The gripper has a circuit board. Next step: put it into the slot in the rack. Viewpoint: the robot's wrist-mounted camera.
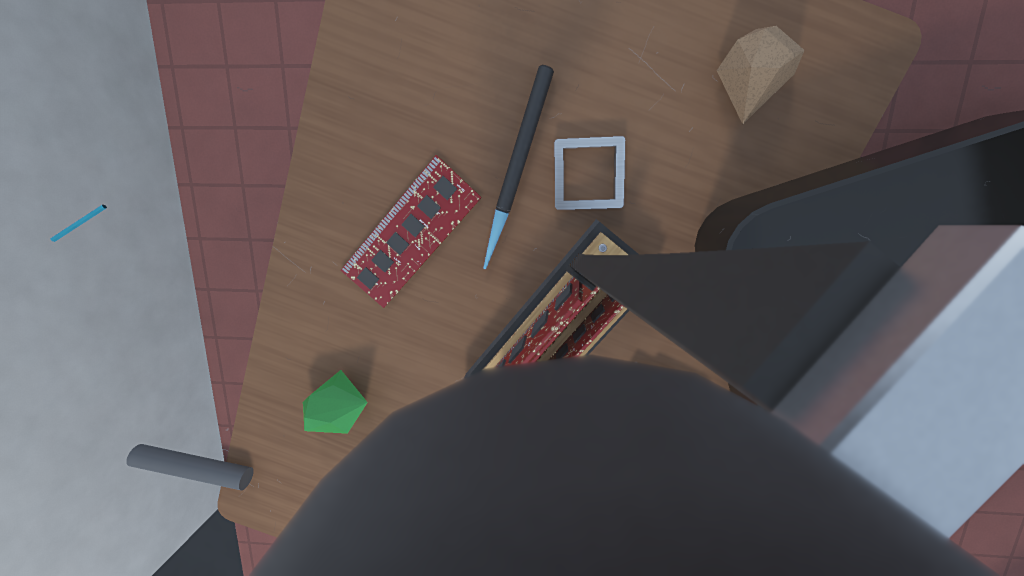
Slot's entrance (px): (560, 331)
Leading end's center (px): (514, 346)
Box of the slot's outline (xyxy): [510, 270, 614, 387]
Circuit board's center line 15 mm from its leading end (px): (508, 364)
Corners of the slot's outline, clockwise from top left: (611, 270), (614, 272), (513, 387), (510, 385)
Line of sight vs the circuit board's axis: 29°
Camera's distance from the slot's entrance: 23.5 cm
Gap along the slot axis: 50 mm
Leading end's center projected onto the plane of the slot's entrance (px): (520, 312)
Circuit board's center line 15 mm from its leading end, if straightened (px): (511, 361)
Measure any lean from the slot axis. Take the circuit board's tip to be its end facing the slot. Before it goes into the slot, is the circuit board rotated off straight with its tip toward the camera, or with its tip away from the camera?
It's rotated with its tip toward the camera.
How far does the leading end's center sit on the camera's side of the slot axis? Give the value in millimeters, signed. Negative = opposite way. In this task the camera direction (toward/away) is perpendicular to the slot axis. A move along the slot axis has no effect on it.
10
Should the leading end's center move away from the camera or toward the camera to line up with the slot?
Away
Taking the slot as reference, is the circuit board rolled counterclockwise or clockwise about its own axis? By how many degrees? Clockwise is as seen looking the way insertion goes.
Counterclockwise, 1°
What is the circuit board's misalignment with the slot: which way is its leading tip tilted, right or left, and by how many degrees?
Right, 4 degrees
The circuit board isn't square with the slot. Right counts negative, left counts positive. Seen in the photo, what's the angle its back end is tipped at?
4°
